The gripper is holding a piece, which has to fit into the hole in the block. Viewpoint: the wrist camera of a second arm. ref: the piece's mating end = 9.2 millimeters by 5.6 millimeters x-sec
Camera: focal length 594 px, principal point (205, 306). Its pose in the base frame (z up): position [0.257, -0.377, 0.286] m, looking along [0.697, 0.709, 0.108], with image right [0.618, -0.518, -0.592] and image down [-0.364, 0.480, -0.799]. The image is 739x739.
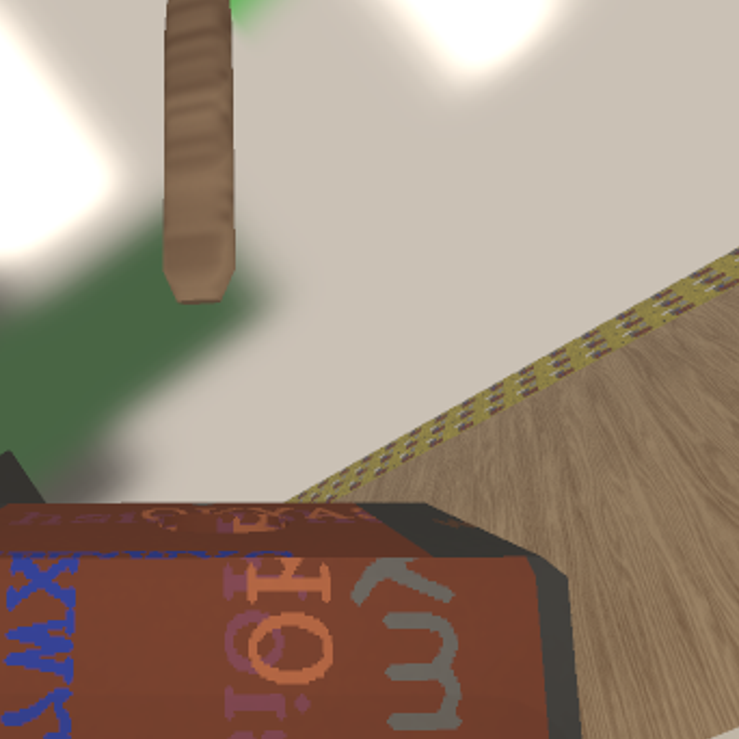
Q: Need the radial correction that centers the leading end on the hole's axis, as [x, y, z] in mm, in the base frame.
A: [-10.4, -15.6, -1.0]
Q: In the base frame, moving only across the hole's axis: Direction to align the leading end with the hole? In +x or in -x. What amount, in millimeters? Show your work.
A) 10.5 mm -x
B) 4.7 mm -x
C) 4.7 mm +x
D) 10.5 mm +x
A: Move right ≈ 2.3 mm, along [0.61, -0.52, -0.59]
Move away from the camera ≈ -18.6 mm, along [0.64, 0.77, -0.02]
x: 2.3 × 0.61 + -18.6 × 0.64 = -10.5 mm
Final answer: A
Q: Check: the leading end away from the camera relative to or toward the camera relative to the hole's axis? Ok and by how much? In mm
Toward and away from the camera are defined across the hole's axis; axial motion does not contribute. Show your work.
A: Leading end at (199, 301), hole at (222, 522)
Gap along the axis ≈ 22.3 mm
Pushed straight in, it lands at (199, 489)
Its miss has a component of 31.7 px away from the camera
Scale that way ≈ 1.7 px/mm
Offset = 31.7 / 1.7 = 18.6 mm
Final answer: away, 18.6 mm
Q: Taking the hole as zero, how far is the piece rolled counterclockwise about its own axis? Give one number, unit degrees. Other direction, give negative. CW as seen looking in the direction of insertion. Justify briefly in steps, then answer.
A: Across its leading end, its midline runs from (178, 303) to (220, 300)
Matched to the hole, that would run from (176, 301) to (221, 301)
So it's rolled about 22° clockwise
Final answer: -22
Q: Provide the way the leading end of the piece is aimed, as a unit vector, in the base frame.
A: [-0.46, 0.36, -0.81]
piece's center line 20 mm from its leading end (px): (198, 147)
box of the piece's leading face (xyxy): [177, 298, 220, 304]
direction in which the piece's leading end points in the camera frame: [0.01, 0.99, -0.15]
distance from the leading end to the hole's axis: 18.8 mm
